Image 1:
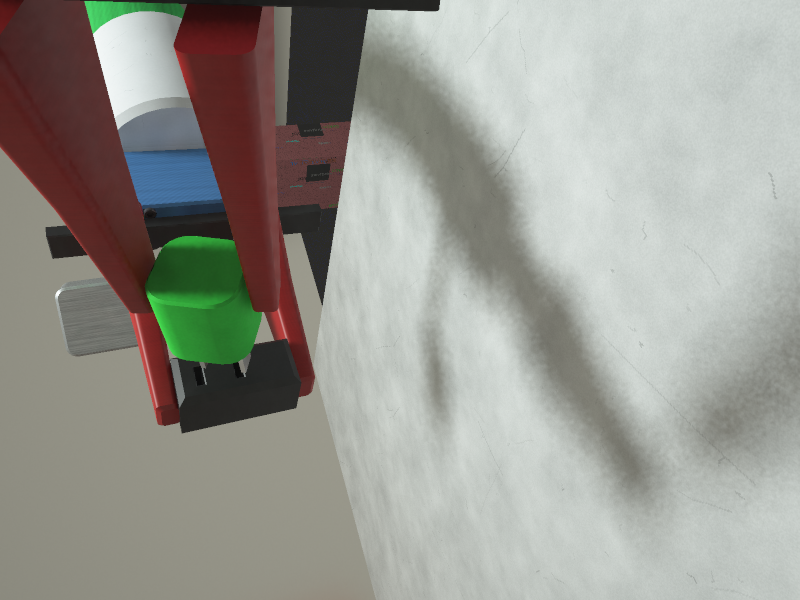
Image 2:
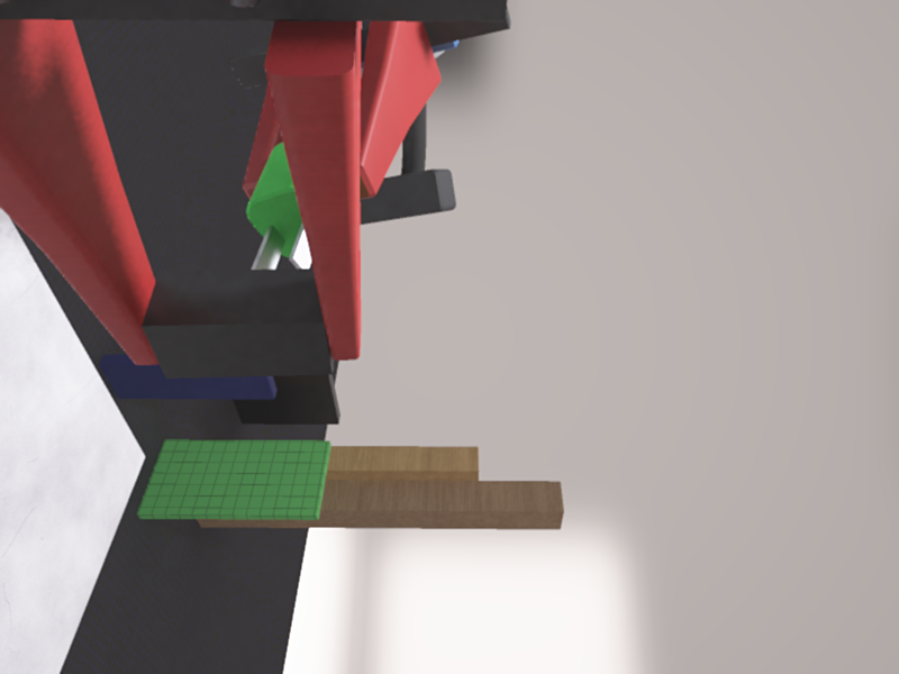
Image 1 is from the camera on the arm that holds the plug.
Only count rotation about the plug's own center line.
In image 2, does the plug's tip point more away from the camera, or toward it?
Toward

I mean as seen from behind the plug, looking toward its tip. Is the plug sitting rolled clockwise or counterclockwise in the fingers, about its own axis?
Clockwise

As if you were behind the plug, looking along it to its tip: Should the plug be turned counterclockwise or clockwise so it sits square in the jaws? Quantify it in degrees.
9° counterclockwise

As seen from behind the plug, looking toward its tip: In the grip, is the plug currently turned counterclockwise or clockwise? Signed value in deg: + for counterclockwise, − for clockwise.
-9

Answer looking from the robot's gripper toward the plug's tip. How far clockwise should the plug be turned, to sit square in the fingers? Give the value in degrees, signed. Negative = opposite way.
-9
